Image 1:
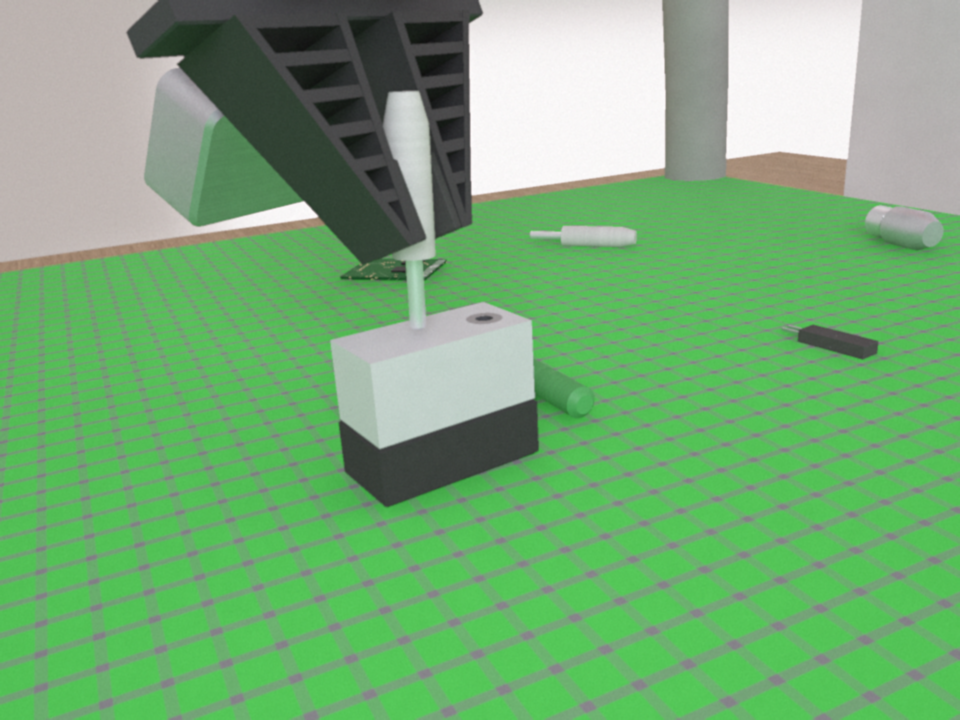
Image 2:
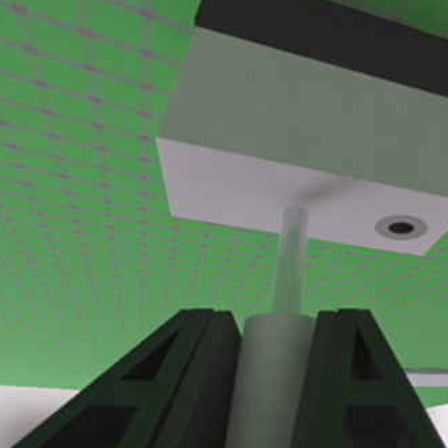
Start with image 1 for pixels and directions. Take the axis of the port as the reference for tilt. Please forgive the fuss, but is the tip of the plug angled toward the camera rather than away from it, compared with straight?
Yes
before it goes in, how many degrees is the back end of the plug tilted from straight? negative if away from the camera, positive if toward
-2°
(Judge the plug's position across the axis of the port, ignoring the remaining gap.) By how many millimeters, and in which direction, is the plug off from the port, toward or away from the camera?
8 mm toward the camera
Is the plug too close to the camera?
Yes.
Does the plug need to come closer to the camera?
No.
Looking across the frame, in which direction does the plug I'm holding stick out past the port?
To the left.
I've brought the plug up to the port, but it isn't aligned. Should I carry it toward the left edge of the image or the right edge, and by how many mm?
The right edge, 17 mm
